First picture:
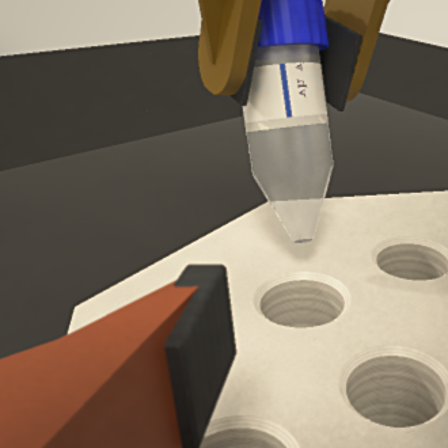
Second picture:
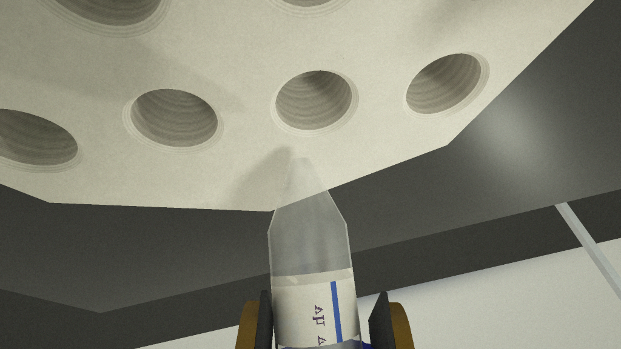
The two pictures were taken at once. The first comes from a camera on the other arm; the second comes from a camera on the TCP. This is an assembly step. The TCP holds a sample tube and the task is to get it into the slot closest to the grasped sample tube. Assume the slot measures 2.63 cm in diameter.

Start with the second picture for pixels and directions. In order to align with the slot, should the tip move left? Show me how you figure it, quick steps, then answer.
Tip at (300, 160), slot at (315, 107)
Gap along the axis ≈ 12.5 mm
Pushed straight in, it lands at (295, 133)
Its miss has a component of 24.3 px left
Scale that way ≈ 2.85 px/mm
Offset = 24.3 / 2.85 = 8.5 mm
=> No
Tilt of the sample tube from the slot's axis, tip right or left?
Right
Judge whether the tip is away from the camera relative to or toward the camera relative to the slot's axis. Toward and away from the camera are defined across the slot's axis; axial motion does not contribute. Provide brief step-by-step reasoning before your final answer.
The second picture: tip at (300, 160), slot at (315, 107)
The first picture: tip at (303, 240), slot at (302, 297)
Let g be the gap along the axis, d the offset away from the second picture's camera, and s the offset to the right in the second picture
s ≈ -8.5 mm
In the second picture it looks 16.2 mm out along the axis: 0.69 g + 0.72 d + 0.04 s = 16.2
In the first picture it looks 0.0 mm across the axis (right is positive): -0.62 d - 0.79 s = 0.0
Solving: g = 12.7 mm, d = 10.8 mm
=> Away
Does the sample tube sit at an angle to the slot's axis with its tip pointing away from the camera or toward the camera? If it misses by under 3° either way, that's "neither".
Toward
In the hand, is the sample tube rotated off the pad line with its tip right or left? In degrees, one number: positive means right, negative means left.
-7
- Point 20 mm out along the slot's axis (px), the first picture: (303, 241)
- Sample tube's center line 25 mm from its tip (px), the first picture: (292, 164)
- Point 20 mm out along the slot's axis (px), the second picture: (326, 152)
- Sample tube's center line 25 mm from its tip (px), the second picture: (307, 234)
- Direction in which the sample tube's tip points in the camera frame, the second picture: [-0.11, -0.96, 0.25]
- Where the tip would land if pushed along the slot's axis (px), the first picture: (302, 273)
